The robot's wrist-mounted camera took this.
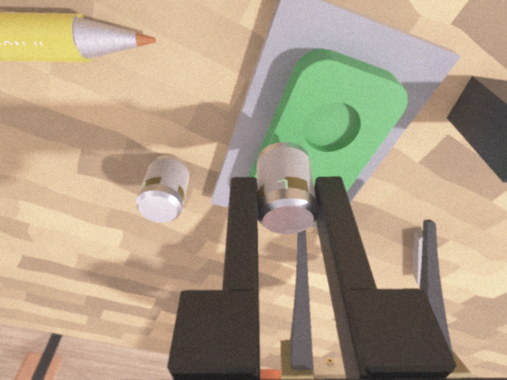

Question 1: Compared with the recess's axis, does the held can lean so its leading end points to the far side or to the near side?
Near side
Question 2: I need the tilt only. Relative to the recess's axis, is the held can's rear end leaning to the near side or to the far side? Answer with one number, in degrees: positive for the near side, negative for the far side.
-8.4
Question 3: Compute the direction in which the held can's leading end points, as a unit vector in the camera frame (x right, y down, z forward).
[0.00, -0.78, 0.63]
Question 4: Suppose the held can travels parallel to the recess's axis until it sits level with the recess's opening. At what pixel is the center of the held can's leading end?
[281, 143]
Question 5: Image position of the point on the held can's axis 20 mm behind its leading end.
[285, 192]
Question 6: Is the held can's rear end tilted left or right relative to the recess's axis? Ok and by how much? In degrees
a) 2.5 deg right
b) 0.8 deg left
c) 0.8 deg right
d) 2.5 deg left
d
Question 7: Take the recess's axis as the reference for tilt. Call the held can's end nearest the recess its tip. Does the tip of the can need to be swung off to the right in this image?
No.
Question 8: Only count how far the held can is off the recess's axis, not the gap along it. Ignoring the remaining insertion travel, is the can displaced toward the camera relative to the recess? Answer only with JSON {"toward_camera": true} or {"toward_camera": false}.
{"toward_camera": false}
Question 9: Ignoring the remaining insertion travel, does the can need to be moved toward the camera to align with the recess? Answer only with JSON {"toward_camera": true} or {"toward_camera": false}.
{"toward_camera": true}
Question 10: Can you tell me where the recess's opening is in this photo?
[331, 128]
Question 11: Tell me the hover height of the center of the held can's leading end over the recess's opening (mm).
12.2
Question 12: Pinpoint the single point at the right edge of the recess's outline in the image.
[360, 121]
